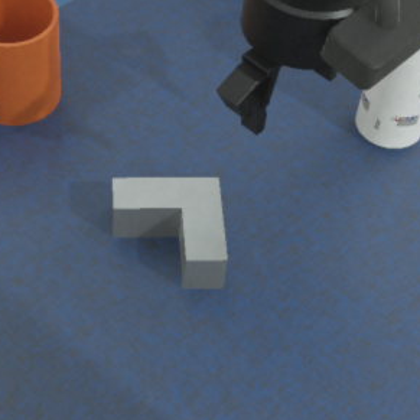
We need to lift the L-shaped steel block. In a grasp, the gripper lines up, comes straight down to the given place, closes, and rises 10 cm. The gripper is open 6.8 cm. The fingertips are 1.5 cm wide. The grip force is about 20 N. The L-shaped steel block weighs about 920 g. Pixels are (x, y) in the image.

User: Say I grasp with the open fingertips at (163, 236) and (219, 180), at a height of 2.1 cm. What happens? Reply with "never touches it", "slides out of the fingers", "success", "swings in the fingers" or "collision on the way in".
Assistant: success
